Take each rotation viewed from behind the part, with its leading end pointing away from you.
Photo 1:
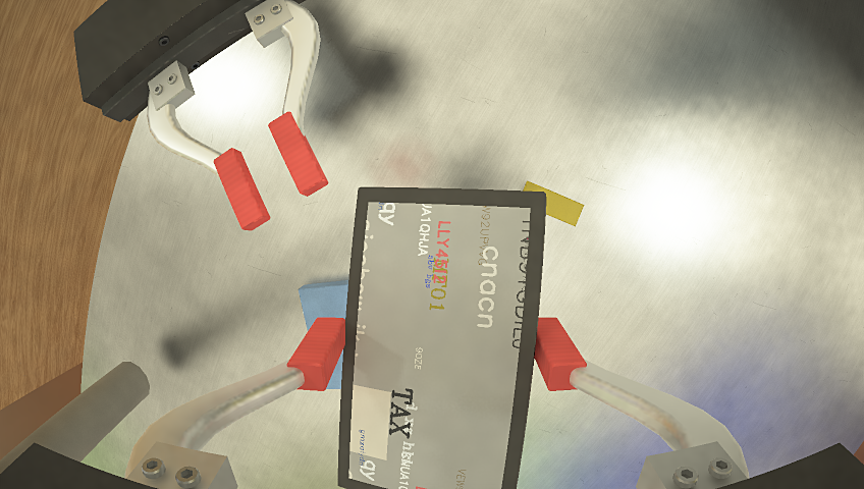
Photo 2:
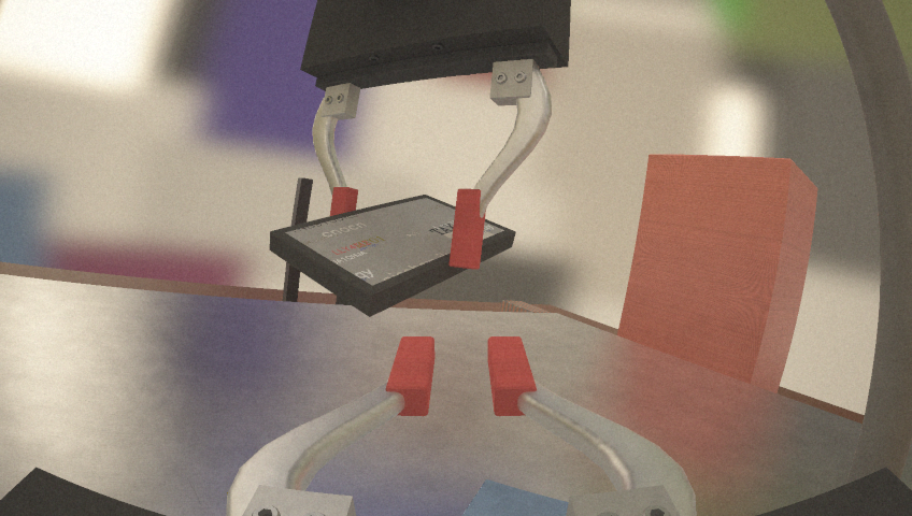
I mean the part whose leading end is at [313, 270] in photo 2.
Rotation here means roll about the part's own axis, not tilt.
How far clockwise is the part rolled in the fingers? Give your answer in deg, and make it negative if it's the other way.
-16.1
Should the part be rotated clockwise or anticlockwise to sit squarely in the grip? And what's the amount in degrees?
16.1° clockwise
